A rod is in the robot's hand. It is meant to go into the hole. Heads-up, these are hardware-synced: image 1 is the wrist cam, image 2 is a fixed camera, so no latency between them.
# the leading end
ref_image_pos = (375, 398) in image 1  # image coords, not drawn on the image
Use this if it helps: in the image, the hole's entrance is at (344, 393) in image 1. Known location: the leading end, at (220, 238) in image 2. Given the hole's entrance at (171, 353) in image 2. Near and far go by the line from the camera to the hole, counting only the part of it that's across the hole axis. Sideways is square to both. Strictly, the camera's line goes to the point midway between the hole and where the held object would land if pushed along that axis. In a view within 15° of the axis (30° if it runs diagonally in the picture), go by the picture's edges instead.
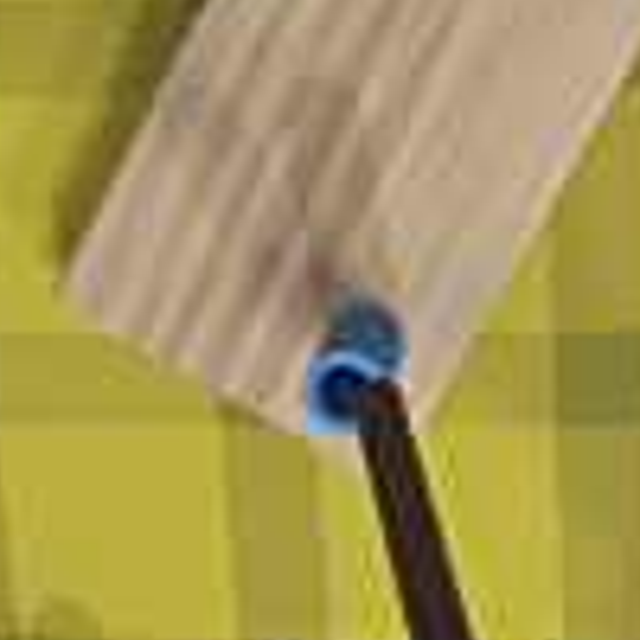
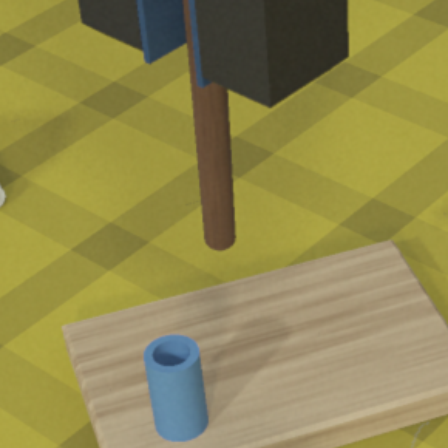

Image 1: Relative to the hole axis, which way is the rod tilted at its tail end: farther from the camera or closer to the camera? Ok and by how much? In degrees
Farther, 5°
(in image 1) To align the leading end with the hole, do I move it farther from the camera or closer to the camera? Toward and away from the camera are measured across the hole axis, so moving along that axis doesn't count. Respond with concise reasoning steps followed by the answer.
Image 1: leading end at (375, 398), hole at (344, 393)
Image 2: leading end at (220, 238), hole at (171, 353)
Let g be the gap along the axis, d the offset away from image 1's camera, and s the offset to the right in image 1
s ≈ 3.1 mm
In image 1 it looks -0.7 mm out along the axis: 0.37 g + 0.93 d - 0.02 s = -0.7
In image 2 it looks 16.6 mm out along the axis: 0.74 g - 0.19 d - 0.65 s = 16.6
Solving: g = 22.7 mm, d = -9.7 mm
Final answer: Farther
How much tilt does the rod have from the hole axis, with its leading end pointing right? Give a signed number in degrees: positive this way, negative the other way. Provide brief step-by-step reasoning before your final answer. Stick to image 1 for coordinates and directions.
Leading end at (375, 398)
30 mm back along its center line: (427, 589)
If it were straight, that would be at (327, 527)
The difference has a component of 117.2 px right
At about 12.47 px/mm, that's 117.2 / 12.47 = 9.4 mm
Its tail end leans asin(9.4 / 30) = 18° that way, so its leading end points left
Final answer: -18
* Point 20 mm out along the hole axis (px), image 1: (314, 464)
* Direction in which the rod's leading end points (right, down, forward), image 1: [-0.25, -0.41, 0.88]
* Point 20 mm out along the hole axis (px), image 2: (157, 260)
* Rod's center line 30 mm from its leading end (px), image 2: (211, 120)
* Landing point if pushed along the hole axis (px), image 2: (232, 344)
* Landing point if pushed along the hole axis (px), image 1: (404, 323)
